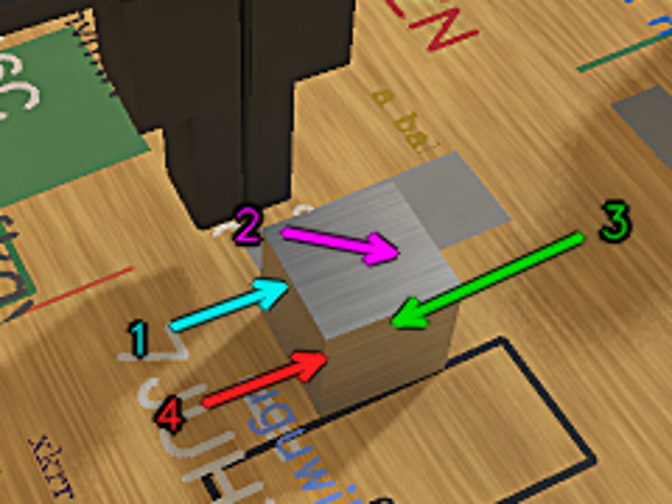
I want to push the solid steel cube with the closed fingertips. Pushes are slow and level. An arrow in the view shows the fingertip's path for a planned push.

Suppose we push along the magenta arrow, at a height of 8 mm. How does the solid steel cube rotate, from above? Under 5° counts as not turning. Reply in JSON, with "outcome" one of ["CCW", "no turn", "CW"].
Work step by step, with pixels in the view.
The push goes from [286, 232] to [392, 253].
In the view, it goes mostly right.
The center of mass is at [355, 300]. Projected to the push's height, it's at [353, 320].
The push's line passes above the center of mass.
Pushing right, above the center of mass, turns it clockwise.
Answer: {"outcome": "CW"}
